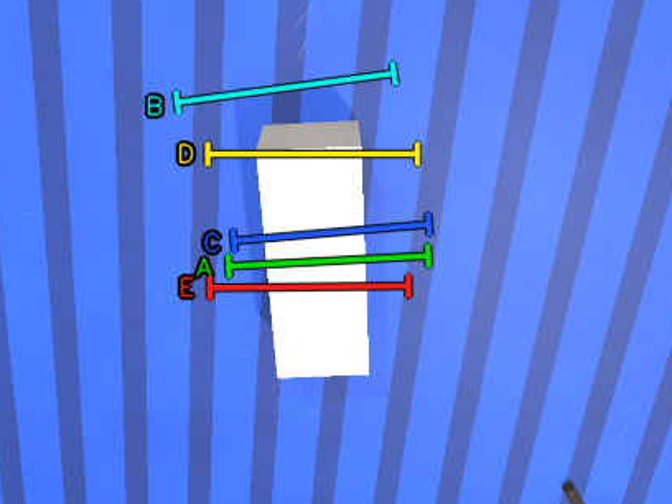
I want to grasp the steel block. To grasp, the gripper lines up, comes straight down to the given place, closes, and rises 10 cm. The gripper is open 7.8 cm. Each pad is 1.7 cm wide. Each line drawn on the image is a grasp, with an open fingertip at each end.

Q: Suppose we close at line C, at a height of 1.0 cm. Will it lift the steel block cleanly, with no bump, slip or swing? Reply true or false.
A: true
